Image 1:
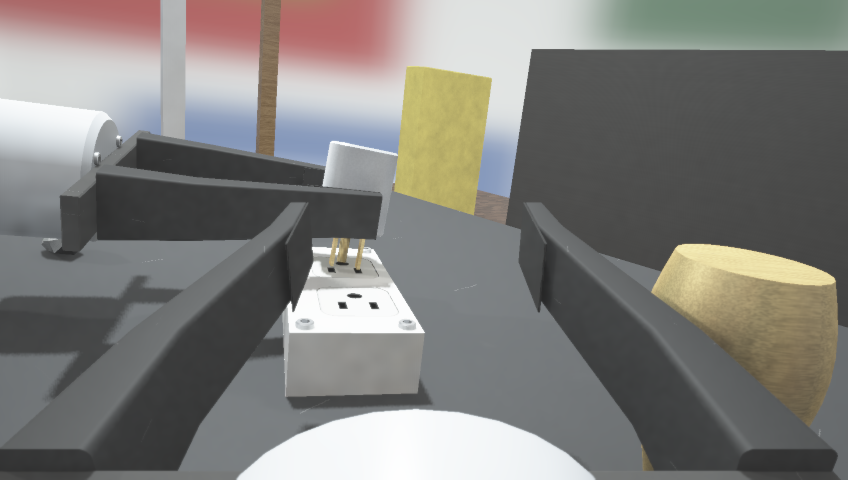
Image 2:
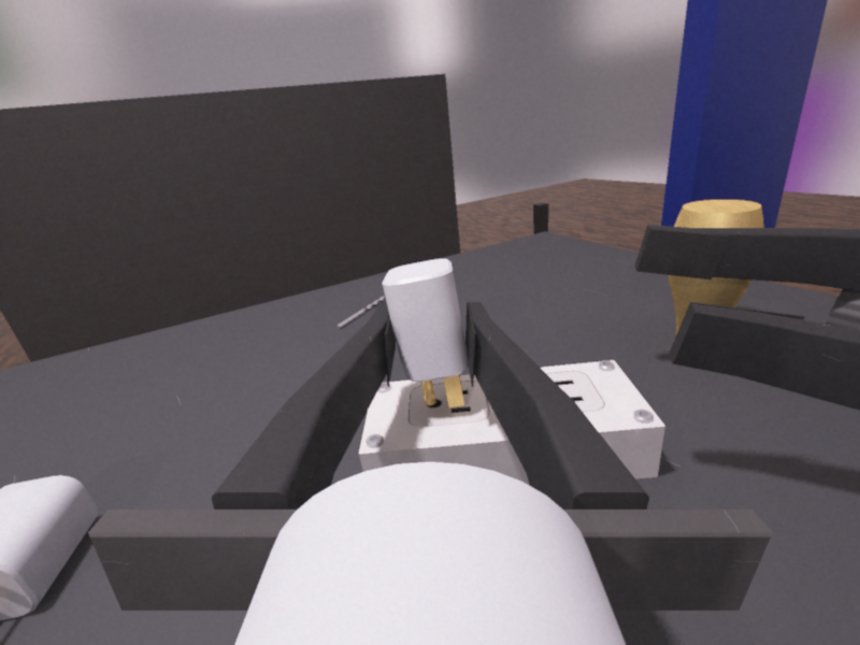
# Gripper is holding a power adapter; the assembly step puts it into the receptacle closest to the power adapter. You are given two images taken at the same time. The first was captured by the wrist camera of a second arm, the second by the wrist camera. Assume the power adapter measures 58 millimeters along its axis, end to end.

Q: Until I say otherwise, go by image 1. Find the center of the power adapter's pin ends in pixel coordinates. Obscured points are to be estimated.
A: [342, 264]

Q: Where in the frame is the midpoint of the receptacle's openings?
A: [343, 267]

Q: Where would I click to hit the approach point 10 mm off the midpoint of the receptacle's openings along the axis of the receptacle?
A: [345, 247]

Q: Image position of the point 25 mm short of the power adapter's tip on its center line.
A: [351, 214]

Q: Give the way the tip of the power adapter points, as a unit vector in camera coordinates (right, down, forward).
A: [-0.19, 0.97, 0.14]

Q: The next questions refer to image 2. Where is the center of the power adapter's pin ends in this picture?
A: [444, 401]

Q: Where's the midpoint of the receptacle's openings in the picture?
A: [447, 402]

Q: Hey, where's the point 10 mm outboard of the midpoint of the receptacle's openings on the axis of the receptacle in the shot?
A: [445, 382]

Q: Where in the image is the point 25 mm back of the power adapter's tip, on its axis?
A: [433, 347]

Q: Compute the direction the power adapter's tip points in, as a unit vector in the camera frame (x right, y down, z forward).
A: [0.19, 0.93, 0.32]

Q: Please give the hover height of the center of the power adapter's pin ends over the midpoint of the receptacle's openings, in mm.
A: 1 mm

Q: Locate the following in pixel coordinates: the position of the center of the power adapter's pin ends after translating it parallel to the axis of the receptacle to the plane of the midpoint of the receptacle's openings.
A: [444, 402]

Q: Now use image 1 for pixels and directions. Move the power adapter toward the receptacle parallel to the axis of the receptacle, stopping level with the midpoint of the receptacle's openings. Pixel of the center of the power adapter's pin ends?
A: [342, 266]

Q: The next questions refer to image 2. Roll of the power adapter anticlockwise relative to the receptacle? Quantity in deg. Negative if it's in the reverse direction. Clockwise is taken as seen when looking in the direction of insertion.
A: 0.0

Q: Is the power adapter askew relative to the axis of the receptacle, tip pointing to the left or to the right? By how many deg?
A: Right, 4.4 degrees

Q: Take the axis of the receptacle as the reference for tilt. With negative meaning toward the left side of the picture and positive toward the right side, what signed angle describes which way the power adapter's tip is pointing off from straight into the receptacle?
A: +4.4°

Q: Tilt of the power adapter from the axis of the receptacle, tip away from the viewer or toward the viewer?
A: Toward

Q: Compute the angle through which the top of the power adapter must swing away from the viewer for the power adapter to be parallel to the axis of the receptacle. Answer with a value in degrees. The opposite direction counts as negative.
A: -6.6

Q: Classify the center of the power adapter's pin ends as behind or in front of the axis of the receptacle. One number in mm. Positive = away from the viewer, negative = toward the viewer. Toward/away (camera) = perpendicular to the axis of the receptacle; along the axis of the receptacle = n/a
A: 0

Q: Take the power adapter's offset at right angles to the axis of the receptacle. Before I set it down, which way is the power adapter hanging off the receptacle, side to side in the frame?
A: Left

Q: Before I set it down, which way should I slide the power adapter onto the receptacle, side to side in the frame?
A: Right

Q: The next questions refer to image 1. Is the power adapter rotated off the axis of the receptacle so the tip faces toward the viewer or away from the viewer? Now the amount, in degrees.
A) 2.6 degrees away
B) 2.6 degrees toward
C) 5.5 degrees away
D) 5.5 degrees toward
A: D

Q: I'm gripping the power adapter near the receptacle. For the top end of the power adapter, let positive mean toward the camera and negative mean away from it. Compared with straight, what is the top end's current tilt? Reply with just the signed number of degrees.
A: -5.5
